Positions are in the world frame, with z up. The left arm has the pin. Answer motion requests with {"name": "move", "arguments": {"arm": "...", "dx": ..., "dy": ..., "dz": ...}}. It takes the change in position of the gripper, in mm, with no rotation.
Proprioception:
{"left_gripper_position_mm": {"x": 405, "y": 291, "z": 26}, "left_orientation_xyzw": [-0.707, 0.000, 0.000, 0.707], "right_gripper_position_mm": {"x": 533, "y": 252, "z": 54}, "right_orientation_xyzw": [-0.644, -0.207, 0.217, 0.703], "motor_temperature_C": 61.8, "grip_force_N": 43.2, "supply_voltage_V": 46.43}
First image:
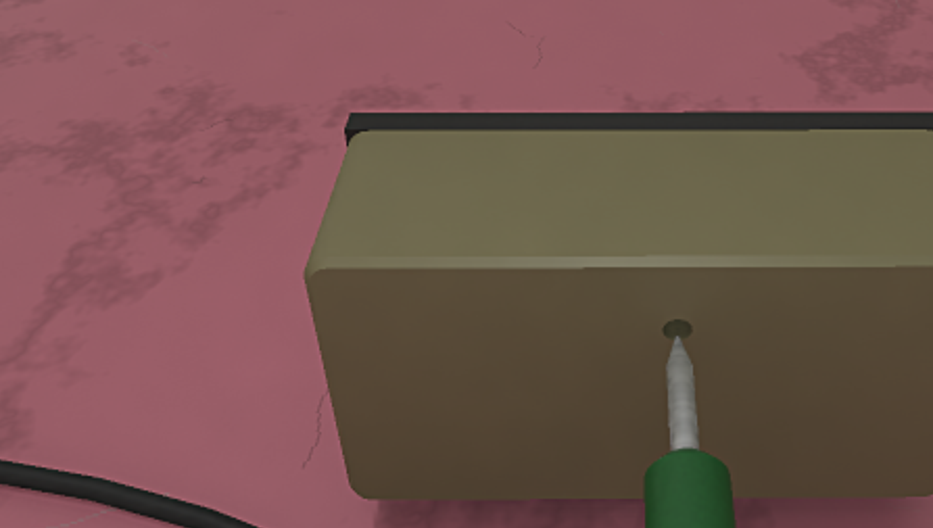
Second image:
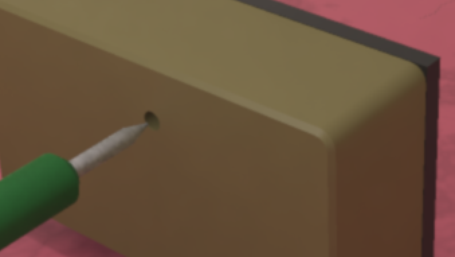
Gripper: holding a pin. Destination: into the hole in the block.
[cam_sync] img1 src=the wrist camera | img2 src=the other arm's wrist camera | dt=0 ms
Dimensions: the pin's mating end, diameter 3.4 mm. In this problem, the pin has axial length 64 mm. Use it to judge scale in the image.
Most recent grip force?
43.2 N

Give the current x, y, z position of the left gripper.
{"x": 405, "y": 291, "z": 26}
